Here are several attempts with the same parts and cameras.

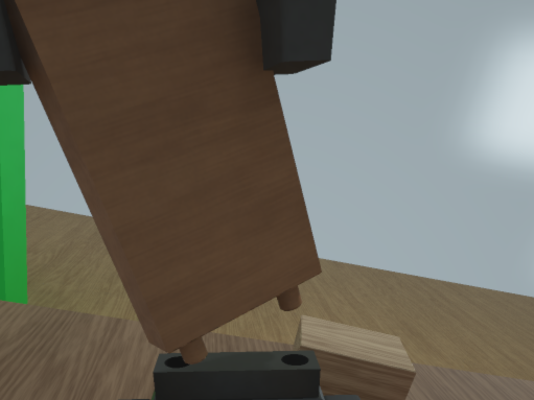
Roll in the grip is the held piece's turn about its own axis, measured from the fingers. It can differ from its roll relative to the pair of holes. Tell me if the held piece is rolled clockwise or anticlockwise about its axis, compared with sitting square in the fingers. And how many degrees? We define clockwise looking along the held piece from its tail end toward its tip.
Anticlockwise, 16.7°
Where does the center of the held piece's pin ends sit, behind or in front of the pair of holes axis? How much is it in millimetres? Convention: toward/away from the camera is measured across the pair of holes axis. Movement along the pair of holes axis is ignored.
Behind, 2.5 mm
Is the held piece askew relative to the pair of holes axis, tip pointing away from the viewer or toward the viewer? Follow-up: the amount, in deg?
Away, 0.5°
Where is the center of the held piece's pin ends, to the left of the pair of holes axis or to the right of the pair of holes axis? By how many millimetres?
Right, 2.3 mm
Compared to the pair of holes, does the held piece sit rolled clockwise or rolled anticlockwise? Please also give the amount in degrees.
Anticlockwise, 30.9°
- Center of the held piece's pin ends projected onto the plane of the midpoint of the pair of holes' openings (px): [246, 356]

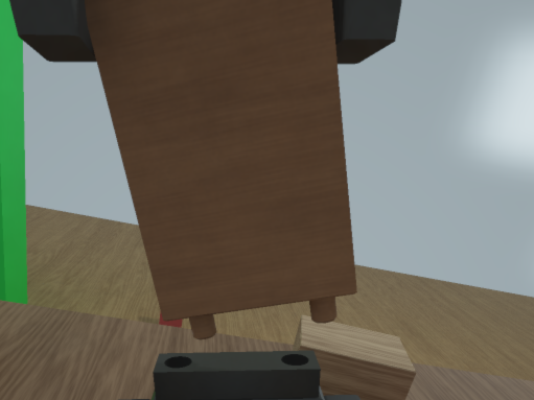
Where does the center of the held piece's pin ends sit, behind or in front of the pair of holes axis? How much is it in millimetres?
Behind, 0.2 mm
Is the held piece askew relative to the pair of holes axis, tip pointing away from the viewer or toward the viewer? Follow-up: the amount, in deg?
Toward, 4.1°
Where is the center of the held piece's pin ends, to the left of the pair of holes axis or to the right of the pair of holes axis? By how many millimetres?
Right, 6.1 mm
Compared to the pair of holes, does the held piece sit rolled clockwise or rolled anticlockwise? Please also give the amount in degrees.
Clockwise, 7.8°
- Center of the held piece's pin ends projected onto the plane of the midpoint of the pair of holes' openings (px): [263, 360]

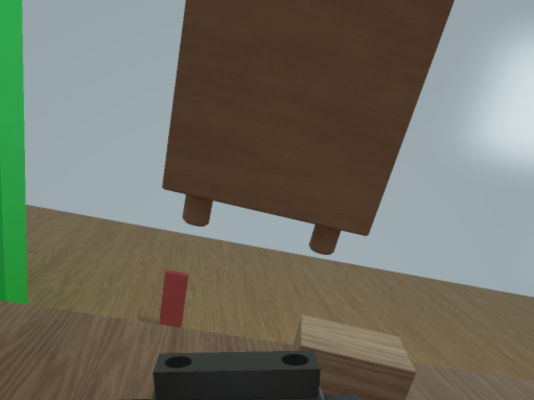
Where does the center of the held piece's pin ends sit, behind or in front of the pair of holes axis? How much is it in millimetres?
Behind, 2.7 mm
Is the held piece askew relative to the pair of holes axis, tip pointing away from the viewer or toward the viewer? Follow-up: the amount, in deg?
Away, 4.8°
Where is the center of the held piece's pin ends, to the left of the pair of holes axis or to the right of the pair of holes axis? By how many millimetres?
Right, 5.1 mm
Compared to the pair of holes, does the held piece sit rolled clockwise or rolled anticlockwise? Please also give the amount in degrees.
0.0°
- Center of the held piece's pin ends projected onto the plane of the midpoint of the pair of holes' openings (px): [258, 355]

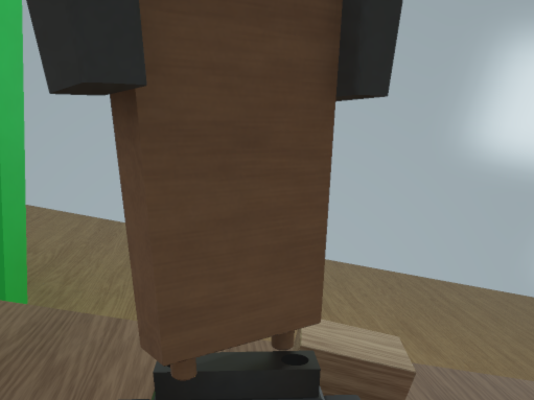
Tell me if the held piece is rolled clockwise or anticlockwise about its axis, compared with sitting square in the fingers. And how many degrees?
0.0°
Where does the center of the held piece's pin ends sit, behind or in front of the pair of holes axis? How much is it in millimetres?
In front, 0.2 mm
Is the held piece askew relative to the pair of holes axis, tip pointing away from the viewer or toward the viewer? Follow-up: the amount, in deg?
0.0°
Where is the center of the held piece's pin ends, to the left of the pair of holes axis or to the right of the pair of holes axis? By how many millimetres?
Left, 0.1 mm
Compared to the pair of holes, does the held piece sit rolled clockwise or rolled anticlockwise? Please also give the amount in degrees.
Anticlockwise, 32.9°
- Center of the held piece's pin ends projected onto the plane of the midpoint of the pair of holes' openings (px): [236, 361]

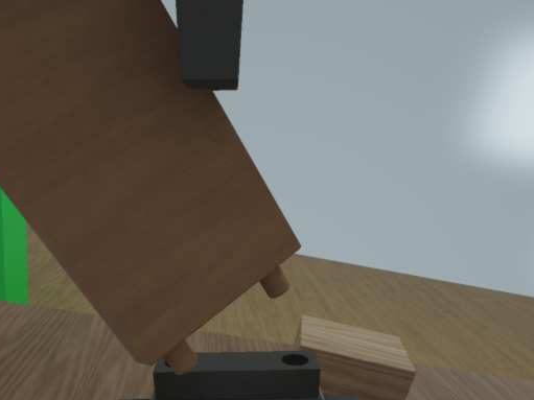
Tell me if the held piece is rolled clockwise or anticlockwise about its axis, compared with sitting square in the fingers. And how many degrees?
Anticlockwise, 29.3°
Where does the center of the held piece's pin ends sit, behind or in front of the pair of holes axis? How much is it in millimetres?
In front, 4.2 mm
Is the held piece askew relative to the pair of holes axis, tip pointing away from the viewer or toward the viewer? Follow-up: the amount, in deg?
Toward, 4.8°
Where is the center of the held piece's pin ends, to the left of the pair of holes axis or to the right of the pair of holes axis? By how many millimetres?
Right, 0.1 mm
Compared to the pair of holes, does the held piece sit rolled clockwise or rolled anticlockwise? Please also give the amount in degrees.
Anticlockwise, 30.7°
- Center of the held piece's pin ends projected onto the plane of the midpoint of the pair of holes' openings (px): [237, 368]

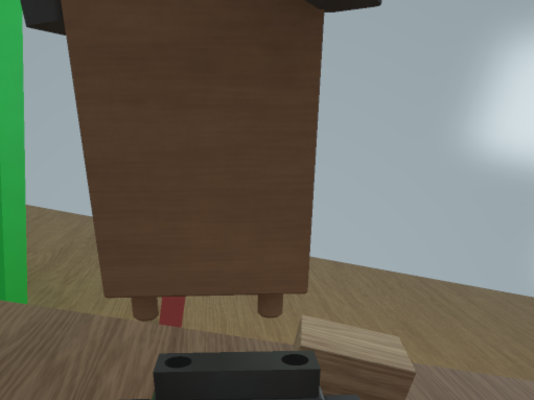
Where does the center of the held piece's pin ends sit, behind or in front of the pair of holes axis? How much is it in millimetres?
In front, 0.6 mm
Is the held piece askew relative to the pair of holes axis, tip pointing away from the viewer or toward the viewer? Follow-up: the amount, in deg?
0.0°
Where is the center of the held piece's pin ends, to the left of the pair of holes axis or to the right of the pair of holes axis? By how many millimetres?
Left, 5.9 mm
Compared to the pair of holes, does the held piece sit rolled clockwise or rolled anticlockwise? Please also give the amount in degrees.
Anticlockwise, 2.0°
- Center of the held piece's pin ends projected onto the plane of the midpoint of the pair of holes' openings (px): [210, 362]
